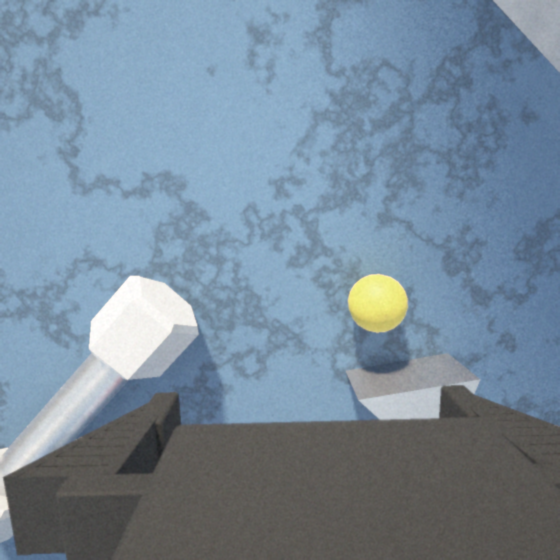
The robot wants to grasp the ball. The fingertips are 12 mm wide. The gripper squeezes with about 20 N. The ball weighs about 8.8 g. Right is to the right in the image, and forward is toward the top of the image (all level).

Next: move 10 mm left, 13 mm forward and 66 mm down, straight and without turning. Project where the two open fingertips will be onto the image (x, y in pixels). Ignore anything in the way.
[194, 321] and [366, 317]

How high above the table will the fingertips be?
14 mm

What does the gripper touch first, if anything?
The dumbbell
